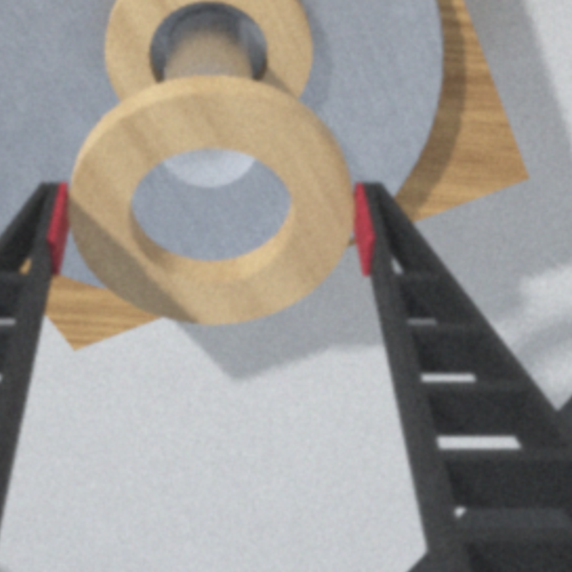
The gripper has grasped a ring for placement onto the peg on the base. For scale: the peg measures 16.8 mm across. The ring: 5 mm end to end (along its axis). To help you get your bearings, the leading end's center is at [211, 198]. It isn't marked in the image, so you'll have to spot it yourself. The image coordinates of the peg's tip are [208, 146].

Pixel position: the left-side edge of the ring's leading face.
[72, 197]

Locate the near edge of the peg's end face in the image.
[208, 104]

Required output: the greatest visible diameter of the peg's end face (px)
97

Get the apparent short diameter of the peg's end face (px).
82

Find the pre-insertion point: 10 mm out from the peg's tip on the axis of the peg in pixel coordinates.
[208, 179]

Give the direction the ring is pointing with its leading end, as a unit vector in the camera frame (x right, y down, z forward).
[0.00, -0.59, 0.81]

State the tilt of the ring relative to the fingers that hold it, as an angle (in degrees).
0.9

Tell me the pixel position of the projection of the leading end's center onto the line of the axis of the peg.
[207, 227]

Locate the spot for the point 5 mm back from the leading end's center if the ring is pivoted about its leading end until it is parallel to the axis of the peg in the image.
[211, 217]

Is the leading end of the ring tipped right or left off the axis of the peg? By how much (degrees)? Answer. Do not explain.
0.0 deg

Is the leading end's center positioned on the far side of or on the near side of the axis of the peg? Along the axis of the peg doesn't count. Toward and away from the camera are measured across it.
near side

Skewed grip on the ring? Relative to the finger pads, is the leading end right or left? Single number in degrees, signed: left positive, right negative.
0.0

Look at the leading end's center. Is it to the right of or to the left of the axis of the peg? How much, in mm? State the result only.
1 mm right
